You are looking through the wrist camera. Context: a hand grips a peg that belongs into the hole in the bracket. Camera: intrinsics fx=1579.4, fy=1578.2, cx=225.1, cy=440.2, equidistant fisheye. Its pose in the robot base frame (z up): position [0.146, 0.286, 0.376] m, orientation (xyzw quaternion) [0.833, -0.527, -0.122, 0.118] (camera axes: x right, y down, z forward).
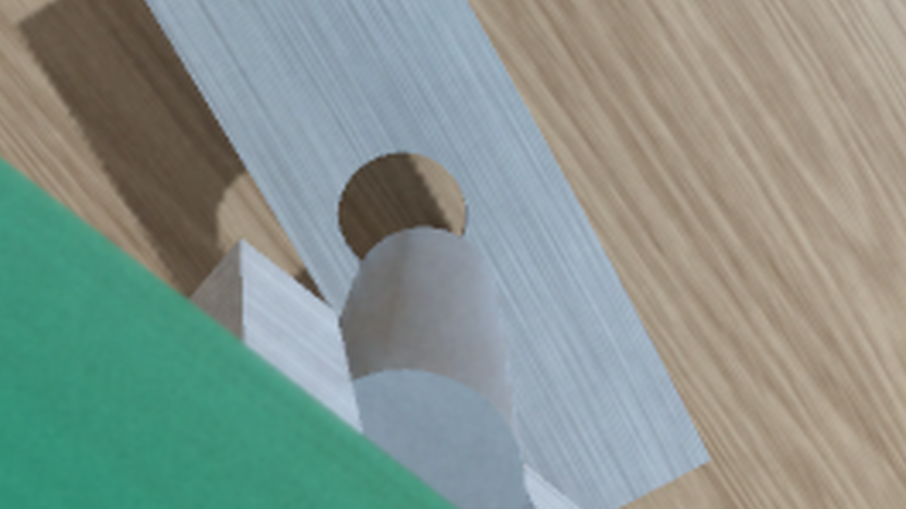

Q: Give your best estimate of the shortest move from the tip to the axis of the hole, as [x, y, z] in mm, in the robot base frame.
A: [-3.0, -0.3, 0.0]

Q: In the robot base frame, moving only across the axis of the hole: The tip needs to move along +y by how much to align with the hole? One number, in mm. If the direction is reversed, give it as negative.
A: -0.3

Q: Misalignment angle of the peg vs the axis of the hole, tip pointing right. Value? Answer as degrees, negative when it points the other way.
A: 3.5

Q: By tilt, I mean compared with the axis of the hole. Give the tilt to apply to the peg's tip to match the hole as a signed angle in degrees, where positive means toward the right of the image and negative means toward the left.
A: -3.5°

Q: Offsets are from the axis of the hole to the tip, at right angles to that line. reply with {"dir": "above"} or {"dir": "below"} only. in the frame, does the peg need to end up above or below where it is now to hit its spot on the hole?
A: {"dir": "below"}

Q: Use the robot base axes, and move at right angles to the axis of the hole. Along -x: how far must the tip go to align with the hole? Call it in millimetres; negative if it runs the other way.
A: 3.0

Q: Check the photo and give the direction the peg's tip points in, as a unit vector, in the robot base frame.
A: [-0.03, -0.08, -1.00]

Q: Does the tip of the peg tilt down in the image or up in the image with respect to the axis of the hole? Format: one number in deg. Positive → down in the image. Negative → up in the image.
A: 3.3
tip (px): (424, 300)
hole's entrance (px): (402, 216)
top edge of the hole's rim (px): (403, 152)
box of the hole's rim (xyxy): [337, 152, 466, 278]
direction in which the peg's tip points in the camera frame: [0.14, -0.27, 0.95]
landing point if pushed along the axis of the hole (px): (406, 203)
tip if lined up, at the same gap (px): (418, 317)
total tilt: 4.9°
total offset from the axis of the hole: 3.0 mm
